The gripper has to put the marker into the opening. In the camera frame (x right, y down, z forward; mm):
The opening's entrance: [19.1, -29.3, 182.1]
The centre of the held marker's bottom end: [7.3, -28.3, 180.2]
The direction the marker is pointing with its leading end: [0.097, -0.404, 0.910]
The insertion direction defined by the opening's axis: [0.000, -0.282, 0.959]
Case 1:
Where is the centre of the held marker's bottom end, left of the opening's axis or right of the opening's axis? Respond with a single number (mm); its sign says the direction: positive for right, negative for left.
-12
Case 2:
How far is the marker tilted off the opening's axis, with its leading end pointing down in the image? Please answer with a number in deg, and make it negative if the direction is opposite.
-8
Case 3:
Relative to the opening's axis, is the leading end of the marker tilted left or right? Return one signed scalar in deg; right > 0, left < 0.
+6
